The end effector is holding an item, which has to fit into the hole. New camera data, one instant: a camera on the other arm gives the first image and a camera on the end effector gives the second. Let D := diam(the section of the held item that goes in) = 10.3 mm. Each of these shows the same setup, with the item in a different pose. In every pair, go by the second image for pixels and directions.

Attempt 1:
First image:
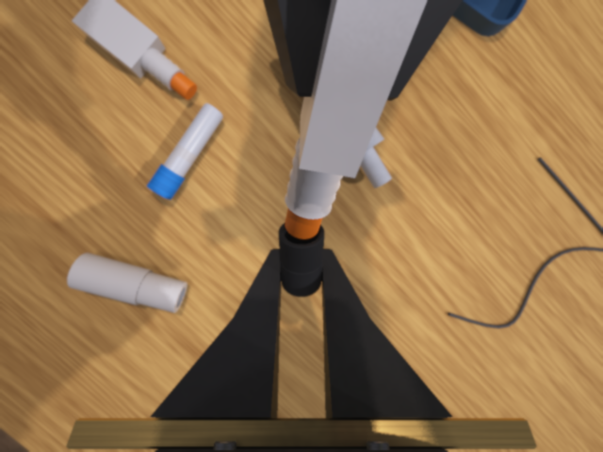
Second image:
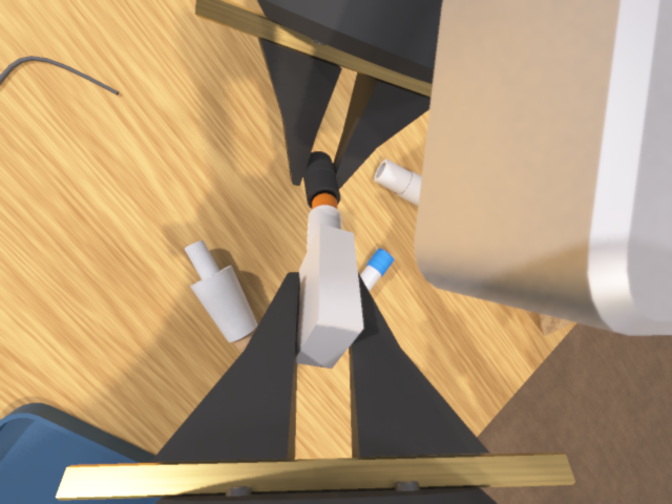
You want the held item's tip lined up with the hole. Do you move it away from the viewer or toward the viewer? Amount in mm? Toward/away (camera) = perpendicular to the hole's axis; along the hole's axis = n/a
0 mm
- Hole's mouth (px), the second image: (324, 200)
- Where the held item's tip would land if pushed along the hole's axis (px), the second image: (324, 200)
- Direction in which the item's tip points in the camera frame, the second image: [-0.03, -0.69, 0.72]

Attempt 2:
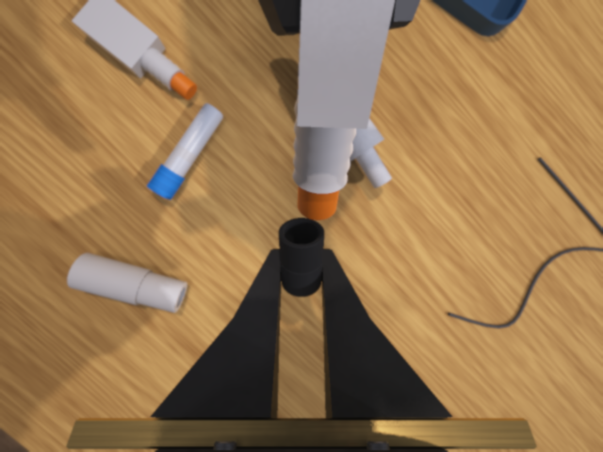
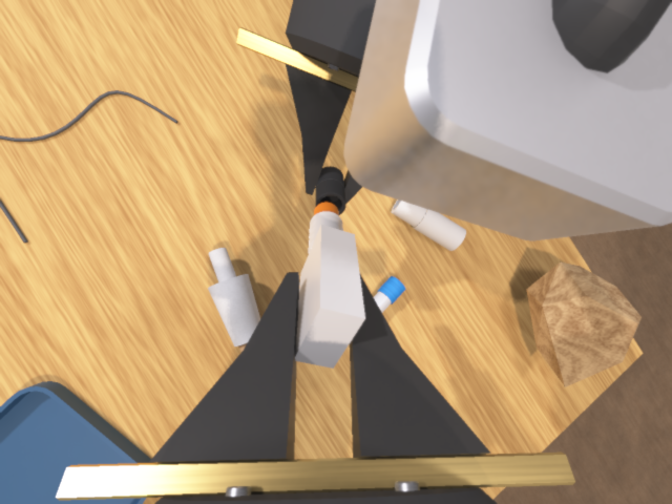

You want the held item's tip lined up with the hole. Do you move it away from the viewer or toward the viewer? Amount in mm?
6 mm away
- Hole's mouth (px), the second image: (330, 205)
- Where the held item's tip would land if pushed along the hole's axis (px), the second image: (326, 195)
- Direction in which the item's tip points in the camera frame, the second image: [-0.03, -0.61, 0.79]

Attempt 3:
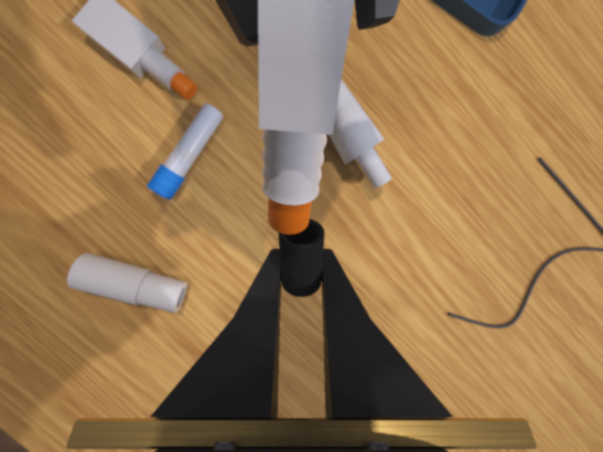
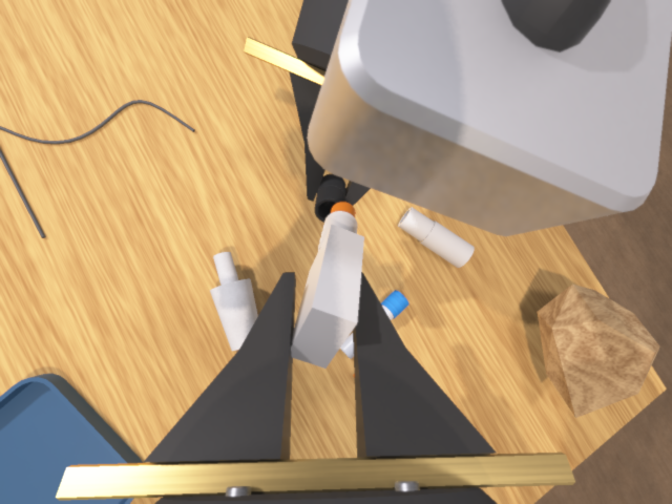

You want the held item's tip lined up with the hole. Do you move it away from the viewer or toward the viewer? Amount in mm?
8 mm away
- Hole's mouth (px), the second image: (329, 211)
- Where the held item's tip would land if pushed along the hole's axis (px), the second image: (344, 197)
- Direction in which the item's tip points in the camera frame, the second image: [0.12, -0.61, 0.78]
